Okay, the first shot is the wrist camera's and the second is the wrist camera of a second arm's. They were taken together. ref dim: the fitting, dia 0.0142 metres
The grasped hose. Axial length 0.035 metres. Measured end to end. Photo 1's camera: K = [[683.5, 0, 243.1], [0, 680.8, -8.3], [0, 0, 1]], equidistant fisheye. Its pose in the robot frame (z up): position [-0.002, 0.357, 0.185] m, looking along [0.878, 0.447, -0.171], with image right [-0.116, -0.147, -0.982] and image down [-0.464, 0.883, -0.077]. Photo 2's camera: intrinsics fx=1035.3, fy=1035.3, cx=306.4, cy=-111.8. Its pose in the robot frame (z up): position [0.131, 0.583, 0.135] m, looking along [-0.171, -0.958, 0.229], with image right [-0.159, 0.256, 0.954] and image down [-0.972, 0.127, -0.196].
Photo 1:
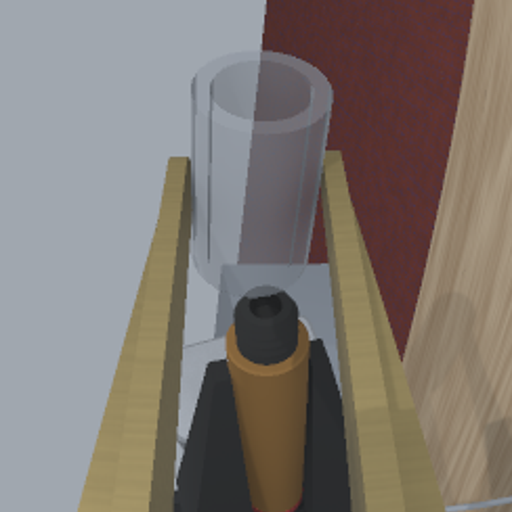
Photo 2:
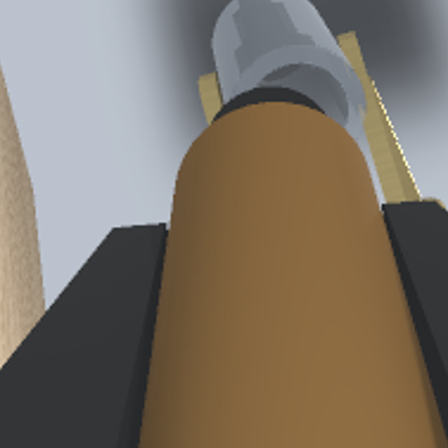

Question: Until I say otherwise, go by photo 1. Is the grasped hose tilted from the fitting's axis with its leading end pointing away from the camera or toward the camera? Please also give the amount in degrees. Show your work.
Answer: If it were straight, the grasped hose would be seen about 40° from end-on
It's seen about 40° from end-on
Its back end leans 40 - 40 = 0°
Answer: 0°
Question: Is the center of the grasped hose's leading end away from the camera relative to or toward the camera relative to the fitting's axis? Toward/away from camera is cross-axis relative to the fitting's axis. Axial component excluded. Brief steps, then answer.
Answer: Leading end at (249, 253), fitting at (265, 305)
Gap along the axis ≈ 30.7 mm
Pushed straight on, it lands at (256, 345)
Its miss has a component of 39.9 px toward the camera
Scale that way ≈ 3.84 px/mm
Offset = 39.9 / 3.84 = 10.4 mm
Answer: Toward
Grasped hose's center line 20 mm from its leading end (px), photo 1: (256, 169)
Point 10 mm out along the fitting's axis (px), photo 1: (264, 277)
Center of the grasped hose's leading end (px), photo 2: (298, 112)
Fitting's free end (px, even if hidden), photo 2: (269, 136)
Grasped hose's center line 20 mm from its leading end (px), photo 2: (280, 68)
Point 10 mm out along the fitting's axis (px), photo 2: (267, 103)
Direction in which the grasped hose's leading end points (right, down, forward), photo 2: [0.15, 0.14, -0.98]
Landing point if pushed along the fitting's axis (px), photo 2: (313, 214)
